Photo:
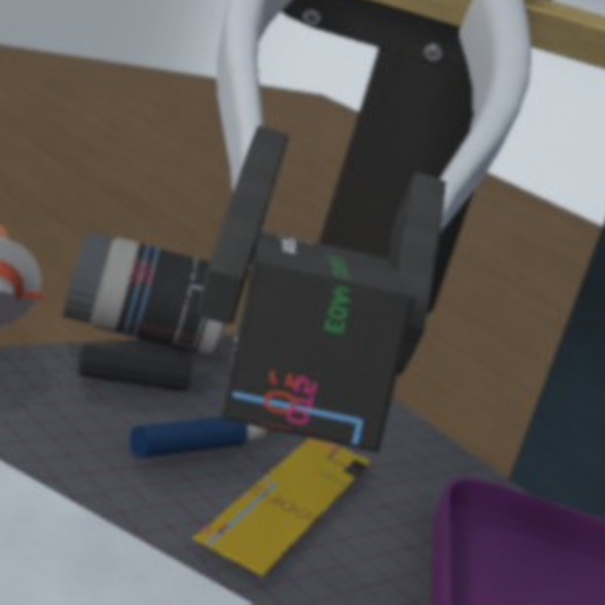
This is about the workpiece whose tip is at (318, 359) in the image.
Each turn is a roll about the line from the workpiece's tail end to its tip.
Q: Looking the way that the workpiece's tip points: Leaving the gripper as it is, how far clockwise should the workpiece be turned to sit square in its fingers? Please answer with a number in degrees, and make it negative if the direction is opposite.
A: -4
